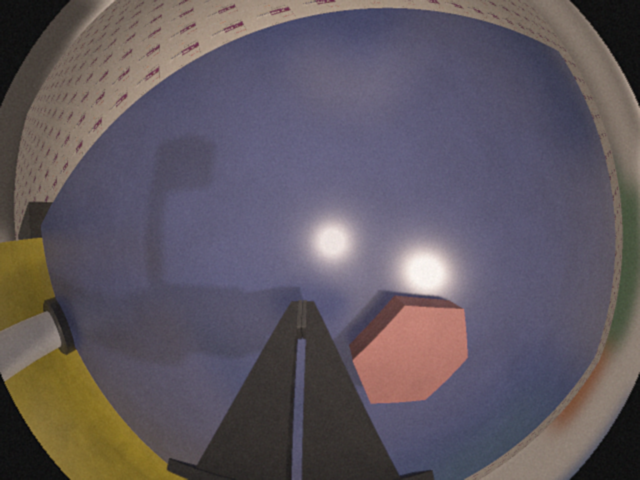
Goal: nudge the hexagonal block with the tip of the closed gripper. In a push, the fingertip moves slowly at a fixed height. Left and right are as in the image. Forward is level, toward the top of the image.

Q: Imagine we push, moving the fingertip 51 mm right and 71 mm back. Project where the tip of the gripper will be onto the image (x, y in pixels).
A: [378, 391]

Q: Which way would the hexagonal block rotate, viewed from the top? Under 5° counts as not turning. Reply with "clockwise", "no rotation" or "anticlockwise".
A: anticlockwise

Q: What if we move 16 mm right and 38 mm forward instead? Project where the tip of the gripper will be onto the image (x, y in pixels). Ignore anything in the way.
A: [332, 239]

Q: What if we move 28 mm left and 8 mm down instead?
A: [259, 300]

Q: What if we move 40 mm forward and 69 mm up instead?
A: [278, 255]

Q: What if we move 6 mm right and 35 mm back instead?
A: [315, 357]
